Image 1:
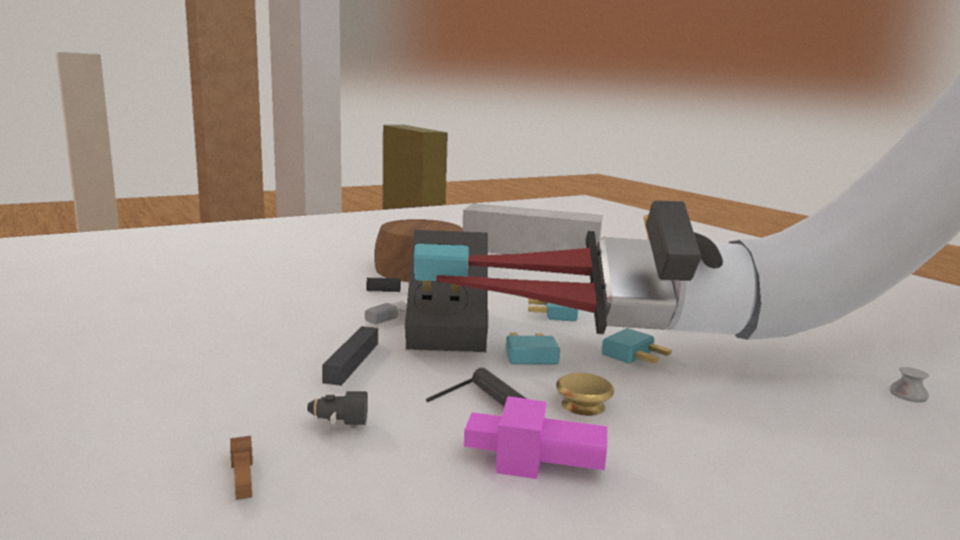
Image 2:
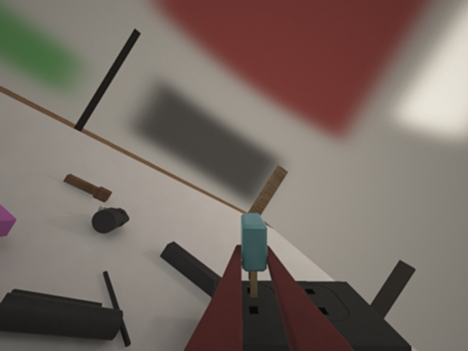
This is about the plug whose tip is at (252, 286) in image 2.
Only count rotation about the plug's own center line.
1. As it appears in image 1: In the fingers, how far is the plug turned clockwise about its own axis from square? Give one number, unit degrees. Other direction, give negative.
-1
